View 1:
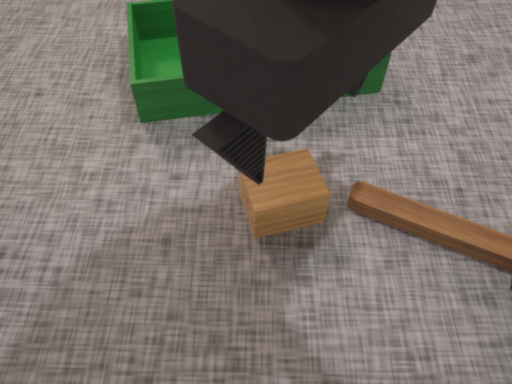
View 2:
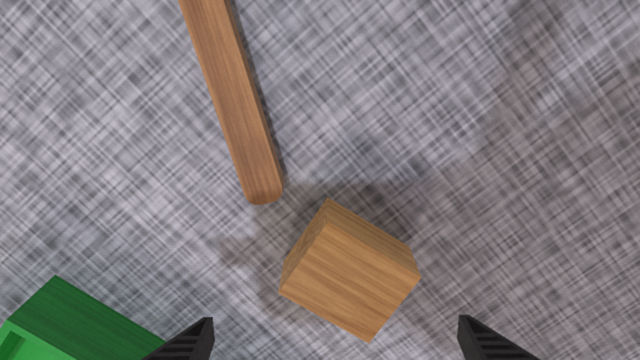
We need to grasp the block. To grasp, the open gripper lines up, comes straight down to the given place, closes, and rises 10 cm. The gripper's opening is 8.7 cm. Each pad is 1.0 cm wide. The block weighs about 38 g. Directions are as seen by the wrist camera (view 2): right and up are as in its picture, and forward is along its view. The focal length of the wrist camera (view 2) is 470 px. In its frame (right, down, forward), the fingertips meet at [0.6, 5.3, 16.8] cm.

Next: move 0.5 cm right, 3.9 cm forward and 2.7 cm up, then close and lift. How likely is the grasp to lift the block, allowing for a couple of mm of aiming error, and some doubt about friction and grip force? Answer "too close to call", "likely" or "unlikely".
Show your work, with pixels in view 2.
Open fingertips: [245, 239] and [443, 237]
Their height above the table: 2.7 cm
Way in: clear.
The fingers overlap it by 0.4 cm from their tips.
They meet a corner or a slope.
That's too steep for friction to hold.
Answer: unlikely
